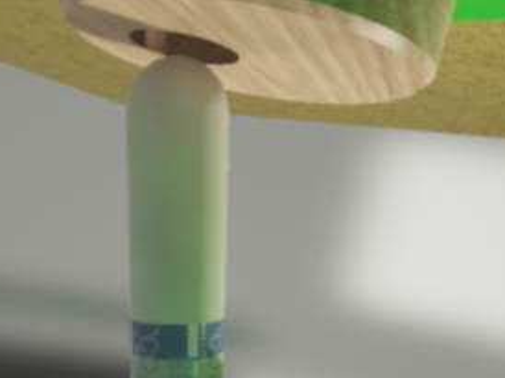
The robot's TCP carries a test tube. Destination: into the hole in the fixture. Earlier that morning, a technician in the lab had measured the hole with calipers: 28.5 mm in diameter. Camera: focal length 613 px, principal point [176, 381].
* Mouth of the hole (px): [184, 48]
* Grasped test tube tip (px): [176, 57]
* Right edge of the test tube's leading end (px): [187, 57]
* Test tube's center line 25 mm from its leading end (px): [176, 162]
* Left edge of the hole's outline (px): [128, 36]
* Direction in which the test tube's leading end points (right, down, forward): [0.00, -0.96, -0.27]
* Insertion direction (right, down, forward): [0.18, -0.94, -0.28]
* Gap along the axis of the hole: 2.2 mm
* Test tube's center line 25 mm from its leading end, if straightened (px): [159, 160]
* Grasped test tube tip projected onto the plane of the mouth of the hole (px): [178, 47]
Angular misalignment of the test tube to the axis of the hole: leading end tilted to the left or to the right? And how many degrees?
11° left
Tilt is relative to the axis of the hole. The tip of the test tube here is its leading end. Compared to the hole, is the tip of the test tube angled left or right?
Left.
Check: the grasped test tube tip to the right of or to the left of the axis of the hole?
Left
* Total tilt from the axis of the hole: 11°
